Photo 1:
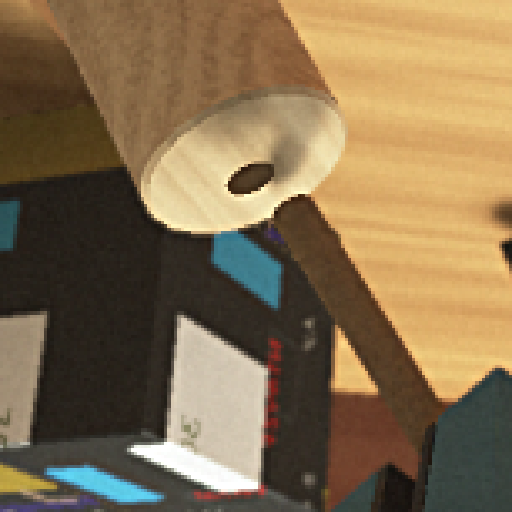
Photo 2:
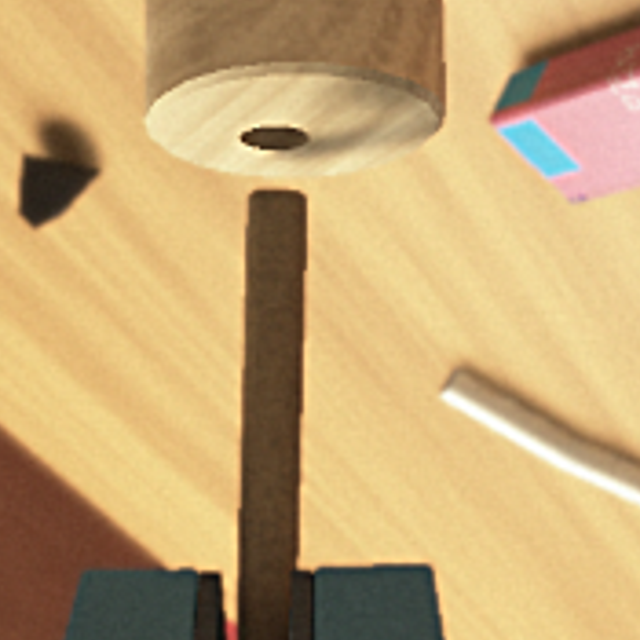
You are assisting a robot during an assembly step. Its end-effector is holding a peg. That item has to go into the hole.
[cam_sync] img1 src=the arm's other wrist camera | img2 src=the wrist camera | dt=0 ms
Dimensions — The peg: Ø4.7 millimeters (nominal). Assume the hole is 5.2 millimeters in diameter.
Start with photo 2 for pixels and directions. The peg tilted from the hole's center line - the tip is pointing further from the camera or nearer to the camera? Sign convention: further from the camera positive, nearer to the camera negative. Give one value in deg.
-10.7

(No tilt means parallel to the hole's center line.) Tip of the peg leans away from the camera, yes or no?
No

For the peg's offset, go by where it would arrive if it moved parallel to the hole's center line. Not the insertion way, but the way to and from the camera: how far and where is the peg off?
4.0 mm too far from the camera

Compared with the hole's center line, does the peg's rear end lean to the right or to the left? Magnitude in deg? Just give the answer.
Left, 1.9°

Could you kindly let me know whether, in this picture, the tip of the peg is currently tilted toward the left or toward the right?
The tip is tilted toward the right.
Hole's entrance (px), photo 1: (251, 178)
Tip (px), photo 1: (289, 205)
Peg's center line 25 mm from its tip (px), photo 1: (415, 406)
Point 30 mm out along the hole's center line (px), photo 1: (379, 422)
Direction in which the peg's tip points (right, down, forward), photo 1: [-0.55, -0.81, 0.21]
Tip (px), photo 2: (277, 191)
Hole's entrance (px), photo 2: (274, 138)
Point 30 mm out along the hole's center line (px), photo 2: (278, 541)
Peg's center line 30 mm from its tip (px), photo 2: (267, 583)
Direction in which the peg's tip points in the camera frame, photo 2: [0.03, -1.00, 0.01]
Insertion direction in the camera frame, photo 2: [-0.02, -0.98, 0.19]
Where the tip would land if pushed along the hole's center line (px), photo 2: (277, 156)
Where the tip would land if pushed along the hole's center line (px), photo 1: (278, 184)

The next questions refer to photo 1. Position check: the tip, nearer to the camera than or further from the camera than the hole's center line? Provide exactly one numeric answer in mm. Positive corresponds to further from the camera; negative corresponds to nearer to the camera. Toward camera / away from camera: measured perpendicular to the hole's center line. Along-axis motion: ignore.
3.4

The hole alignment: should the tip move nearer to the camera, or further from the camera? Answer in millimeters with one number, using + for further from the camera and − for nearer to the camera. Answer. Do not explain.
-3.4
